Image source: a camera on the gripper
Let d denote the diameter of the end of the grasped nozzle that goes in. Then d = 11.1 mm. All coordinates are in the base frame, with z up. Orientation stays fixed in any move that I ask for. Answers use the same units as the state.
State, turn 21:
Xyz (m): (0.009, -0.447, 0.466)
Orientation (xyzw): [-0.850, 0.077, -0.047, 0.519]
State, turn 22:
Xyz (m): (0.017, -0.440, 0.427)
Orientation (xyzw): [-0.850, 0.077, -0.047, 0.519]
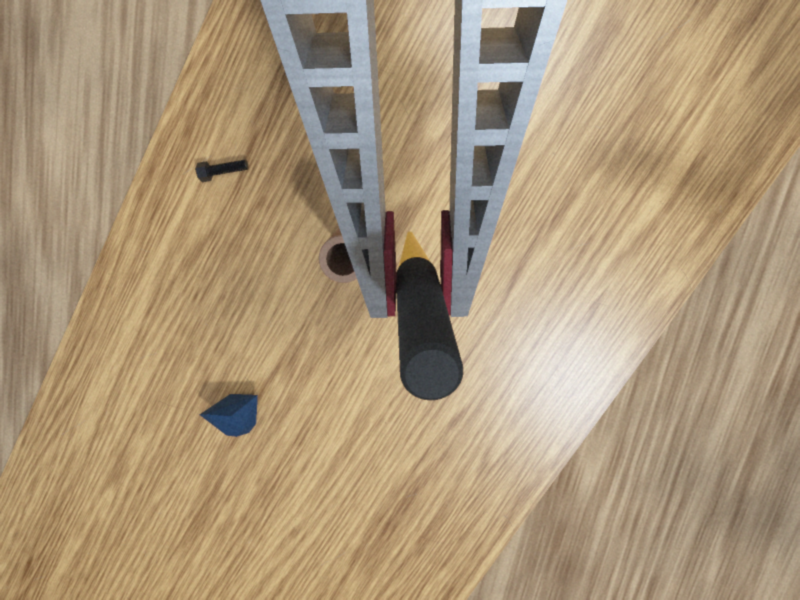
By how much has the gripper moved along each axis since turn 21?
(0.008, 0.007, -0.039)
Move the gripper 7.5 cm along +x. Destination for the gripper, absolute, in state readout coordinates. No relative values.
(0.092, -0.440, 0.427)
